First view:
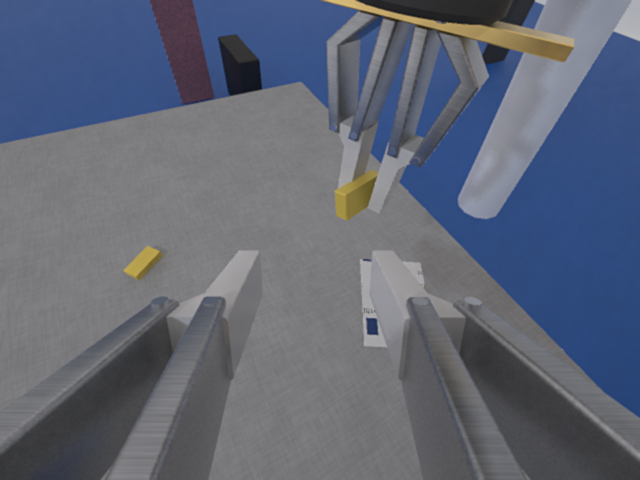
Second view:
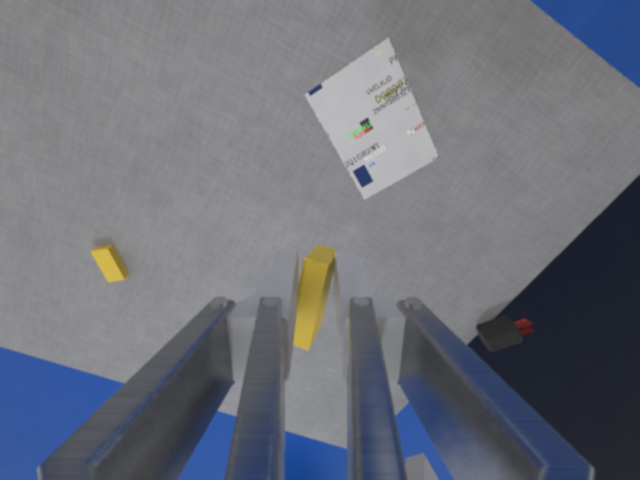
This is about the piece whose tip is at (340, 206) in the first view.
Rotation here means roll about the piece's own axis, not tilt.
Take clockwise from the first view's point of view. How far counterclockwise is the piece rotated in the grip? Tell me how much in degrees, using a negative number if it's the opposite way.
16
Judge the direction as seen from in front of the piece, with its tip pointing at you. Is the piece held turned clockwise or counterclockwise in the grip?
Counterclockwise
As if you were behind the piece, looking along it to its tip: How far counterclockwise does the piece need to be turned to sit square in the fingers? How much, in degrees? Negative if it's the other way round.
16
